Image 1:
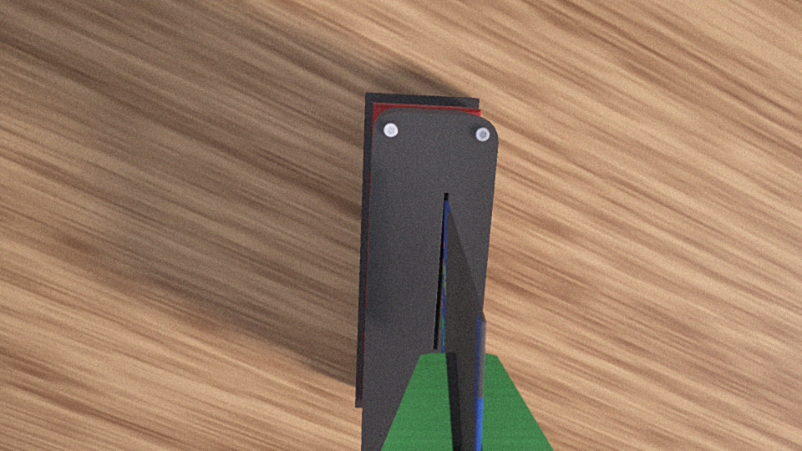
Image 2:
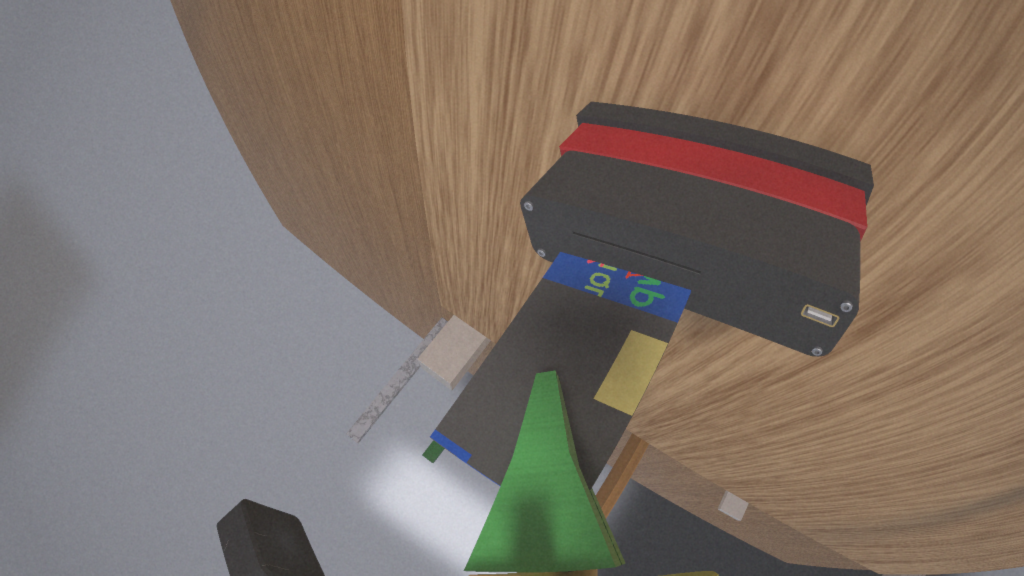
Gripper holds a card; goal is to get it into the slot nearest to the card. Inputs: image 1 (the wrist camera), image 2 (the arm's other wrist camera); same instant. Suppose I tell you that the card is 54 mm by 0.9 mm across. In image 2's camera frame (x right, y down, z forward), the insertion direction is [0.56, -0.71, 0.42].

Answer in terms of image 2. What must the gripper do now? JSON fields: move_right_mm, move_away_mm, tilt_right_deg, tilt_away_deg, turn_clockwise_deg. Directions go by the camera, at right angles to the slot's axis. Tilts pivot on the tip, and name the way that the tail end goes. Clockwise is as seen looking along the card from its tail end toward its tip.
{"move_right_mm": 0.0, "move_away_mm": 0.0, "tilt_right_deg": -1, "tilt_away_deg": -3, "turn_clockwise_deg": 3}
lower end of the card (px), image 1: (444, 285)
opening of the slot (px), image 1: (440, 274)
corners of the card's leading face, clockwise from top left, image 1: (444, 205), (447, 205), (444, 359), (441, 359)
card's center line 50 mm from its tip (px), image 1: (457, 365)
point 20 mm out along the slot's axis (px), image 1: (447, 296)
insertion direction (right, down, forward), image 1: [-0.04, -0.25, 0.97]
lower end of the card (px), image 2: (622, 269)
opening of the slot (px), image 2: (633, 251)
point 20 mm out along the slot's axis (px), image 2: (611, 288)
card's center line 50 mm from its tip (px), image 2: (554, 384)
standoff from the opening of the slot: 10.4 mm
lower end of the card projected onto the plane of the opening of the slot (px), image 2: (633, 251)
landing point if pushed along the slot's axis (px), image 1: (440, 274)

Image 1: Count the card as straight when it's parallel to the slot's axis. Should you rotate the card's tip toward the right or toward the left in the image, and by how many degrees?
Toward the left, 3°
